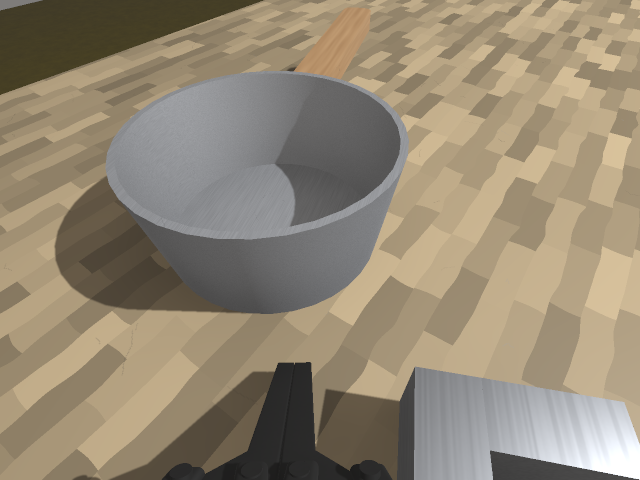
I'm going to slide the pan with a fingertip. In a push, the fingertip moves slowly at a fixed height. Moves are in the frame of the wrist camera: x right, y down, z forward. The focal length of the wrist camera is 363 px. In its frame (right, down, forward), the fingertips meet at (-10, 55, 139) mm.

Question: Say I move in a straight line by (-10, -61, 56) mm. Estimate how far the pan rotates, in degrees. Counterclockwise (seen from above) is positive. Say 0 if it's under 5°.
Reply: 0

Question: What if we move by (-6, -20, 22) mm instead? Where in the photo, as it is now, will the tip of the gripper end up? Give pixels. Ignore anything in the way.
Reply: (284, 320)

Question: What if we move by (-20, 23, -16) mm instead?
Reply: (232, 471)

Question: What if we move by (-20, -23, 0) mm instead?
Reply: (241, 324)

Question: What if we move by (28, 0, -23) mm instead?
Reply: (379, 412)
